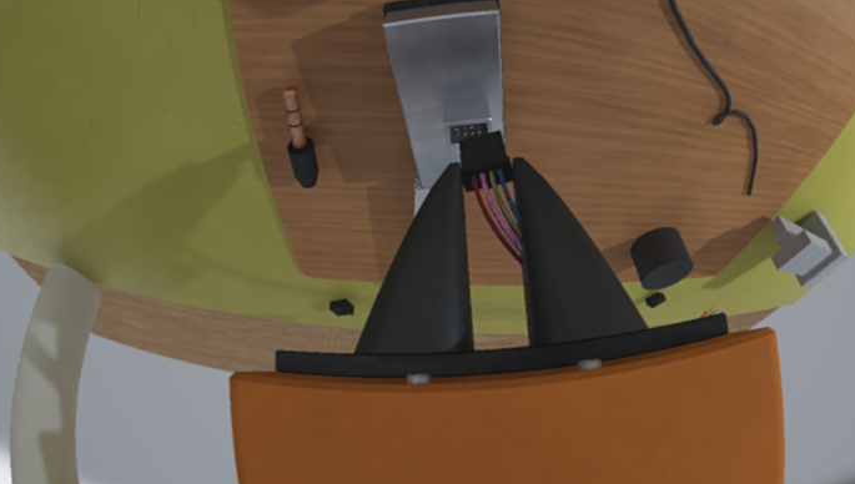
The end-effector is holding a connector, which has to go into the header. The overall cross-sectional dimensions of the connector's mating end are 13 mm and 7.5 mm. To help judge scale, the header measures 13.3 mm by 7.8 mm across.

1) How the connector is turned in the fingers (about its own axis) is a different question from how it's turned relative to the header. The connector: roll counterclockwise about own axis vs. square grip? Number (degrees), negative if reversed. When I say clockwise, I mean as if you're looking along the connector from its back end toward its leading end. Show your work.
Across its leading end, its midline runs from (462, 149) to (502, 138)
Square in the fingers, that would run from (461, 146) to (503, 141)
So it's rolled about 9° counterclockwise
Answer: +9
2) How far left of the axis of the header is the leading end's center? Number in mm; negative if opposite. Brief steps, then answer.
Leading end at (482, 143), header at (468, 133)
Gap along the axis ≈ 12.9 mm
Pushed straight in, it lands at (479, 119)
Its miss has a component of 11.9 px right
Scale that way ≈ 2.96 px/mm
Offset = 11.9 / 2.96 = 4.0 mm
Answer: -4.0
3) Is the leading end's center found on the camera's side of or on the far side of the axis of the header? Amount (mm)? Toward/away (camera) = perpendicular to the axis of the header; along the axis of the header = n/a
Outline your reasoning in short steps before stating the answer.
Leading end at (482, 143), header at (468, 133)
Gap along the axis ≈ 12.9 mm
Pushed straight in, it lands at (479, 119)
Its miss has a component of 12.7 px towards the camera
Scale that way ≈ 2.34 px/mm
Offset = 12.7 / 2.34 = 5.4 mm
Answer: Camera's side, 5.4 mm
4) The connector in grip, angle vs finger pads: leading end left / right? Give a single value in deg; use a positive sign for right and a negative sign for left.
-3
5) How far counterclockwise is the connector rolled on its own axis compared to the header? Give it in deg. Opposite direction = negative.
+9
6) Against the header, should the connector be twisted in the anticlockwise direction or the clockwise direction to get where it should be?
clockwise
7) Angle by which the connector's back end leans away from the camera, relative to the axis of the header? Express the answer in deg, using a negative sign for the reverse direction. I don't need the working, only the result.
-2
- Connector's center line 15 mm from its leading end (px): (487, 176)
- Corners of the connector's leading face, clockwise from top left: (458, 139), (500, 129), (505, 148), (465, 157)
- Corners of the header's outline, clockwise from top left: (448, 126), (487, 122), (488, 140), (450, 144)
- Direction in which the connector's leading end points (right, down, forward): [-0.11, -0.71, 0.69]
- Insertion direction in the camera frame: [-0.10, -0.74, 0.67]
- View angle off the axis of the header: 38°
